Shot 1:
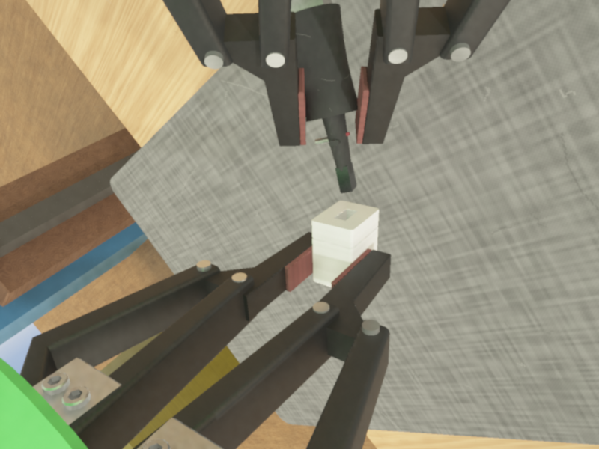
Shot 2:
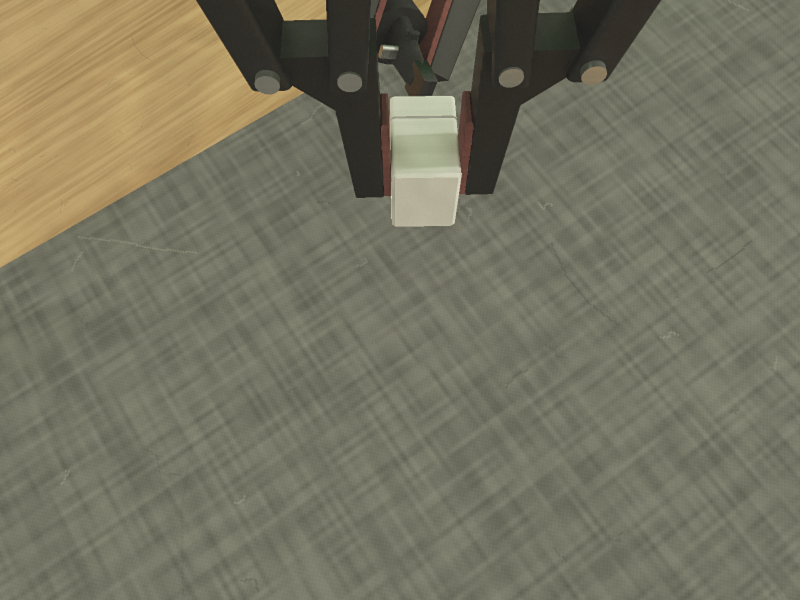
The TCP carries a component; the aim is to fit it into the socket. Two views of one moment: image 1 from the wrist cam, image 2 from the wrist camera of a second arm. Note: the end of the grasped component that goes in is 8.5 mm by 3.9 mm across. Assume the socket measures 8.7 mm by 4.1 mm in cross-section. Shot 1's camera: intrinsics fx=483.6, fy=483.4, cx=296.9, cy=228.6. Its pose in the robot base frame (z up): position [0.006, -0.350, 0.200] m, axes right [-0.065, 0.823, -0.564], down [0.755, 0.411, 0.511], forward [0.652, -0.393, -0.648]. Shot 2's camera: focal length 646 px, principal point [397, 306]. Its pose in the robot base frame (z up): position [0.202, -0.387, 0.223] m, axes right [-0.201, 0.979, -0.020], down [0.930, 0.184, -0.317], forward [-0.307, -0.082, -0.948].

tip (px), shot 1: [349, 189]
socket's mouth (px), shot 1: [346, 214]
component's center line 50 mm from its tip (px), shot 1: [315, 30]
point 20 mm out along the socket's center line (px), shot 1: [346, 157]
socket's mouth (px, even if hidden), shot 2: [420, 126]
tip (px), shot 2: [426, 94]
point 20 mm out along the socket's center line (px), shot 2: [417, 69]
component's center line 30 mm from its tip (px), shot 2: [391, 24]
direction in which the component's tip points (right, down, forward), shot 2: [0.30, 0.82, -0.50]
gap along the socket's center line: 9.6 mm
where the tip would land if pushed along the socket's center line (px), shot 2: [427, 122]
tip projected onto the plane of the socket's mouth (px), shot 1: [348, 216]
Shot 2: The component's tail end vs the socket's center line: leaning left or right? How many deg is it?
left, 16 degrees
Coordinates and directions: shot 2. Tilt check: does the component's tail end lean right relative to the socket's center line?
no
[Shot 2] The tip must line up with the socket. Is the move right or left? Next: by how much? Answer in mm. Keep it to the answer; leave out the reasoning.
left, 1.8 mm
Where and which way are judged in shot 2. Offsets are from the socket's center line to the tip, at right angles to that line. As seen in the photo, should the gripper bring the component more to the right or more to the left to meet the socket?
It should bring it more to the left.
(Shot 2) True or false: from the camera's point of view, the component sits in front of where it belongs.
True
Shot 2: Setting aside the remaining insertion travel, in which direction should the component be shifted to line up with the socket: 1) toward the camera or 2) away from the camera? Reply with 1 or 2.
2
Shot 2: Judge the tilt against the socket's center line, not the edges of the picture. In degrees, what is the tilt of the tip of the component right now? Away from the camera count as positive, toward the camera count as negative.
-2°
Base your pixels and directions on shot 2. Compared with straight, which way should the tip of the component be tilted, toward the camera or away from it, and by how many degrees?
Away from the camera, 2°
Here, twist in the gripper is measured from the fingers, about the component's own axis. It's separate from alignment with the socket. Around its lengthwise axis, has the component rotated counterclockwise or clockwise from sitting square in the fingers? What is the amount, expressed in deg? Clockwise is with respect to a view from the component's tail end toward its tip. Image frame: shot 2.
clockwise, 16 degrees
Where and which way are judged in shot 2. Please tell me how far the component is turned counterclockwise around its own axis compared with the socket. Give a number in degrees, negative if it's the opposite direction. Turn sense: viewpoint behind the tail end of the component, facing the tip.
18
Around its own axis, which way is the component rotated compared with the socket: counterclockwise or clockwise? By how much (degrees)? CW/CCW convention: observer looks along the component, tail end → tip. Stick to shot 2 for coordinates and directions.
counterclockwise, 18 degrees
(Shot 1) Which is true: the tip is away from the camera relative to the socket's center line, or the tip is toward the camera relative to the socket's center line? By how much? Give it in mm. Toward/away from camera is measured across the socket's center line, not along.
toward, 1.9 mm
